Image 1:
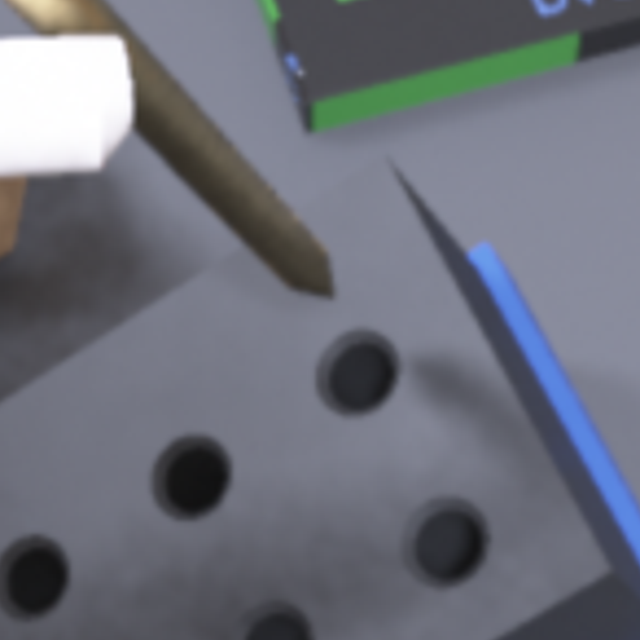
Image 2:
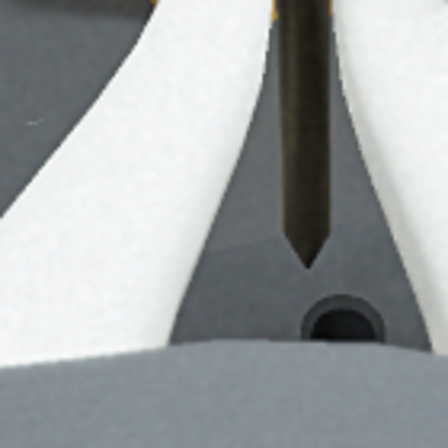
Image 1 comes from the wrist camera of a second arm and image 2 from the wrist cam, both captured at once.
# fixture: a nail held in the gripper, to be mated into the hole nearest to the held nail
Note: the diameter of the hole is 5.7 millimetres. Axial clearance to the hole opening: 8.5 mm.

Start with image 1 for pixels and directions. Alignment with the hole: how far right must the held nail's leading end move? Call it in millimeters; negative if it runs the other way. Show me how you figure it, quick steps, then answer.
Tip at x=332, y=295, hole at x=357, y=373
Gap along the axis ≈ 8.5 mm
Pushed straight in, it lands at x=369, y=331
Its miss has a component of 11.5 px right
Scale that way ≈ 11.59 px/mm
Offset = 11.5 / 11.59 = 1.0 mm
Answer: -1.0

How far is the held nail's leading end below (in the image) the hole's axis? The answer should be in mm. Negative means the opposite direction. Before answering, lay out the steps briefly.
Tip at x=332, y=295, hole at x=357, y=373
Gap along the axis ≈ 8.5 mm
Pushed straight in, it lands at x=369, y=331
Its miss has a component of 40.6 px up in the image
Scale that way ≈ 11.77 px/mm
Offset = 40.6 / 11.77 = 3.4 mm
Answer: -3.4

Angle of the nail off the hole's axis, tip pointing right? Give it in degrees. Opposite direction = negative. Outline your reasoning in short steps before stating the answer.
Tip at x=332, y=295
30 mm back along its center line: x=174, y=127
If it were straight, that would be at x=164, y=136
The difference has a component of 10.5 px right
At about 14.36 px/mm, that's 10.5 / 14.36 = 0.7 mm
Its rear end leans asin(0.7 / 30) = 1° that way, so its tip points left
Answer: -1
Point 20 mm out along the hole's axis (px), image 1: x=261, y=288
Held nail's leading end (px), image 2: x=307, y=265
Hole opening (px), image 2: x=343, y=332
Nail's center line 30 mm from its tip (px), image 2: x=304, y=57
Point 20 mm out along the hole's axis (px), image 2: x=347, y=213
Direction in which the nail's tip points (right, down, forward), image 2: [0.06, 0.71, 0.70]
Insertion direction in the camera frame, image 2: [0.05, 0.69, 0.72]
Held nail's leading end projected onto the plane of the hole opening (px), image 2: x=306, y=314

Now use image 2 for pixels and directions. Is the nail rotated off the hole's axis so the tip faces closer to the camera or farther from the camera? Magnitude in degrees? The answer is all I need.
Closer, 2 degrees

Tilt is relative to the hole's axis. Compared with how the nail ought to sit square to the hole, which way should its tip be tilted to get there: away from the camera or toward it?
Away from the camera
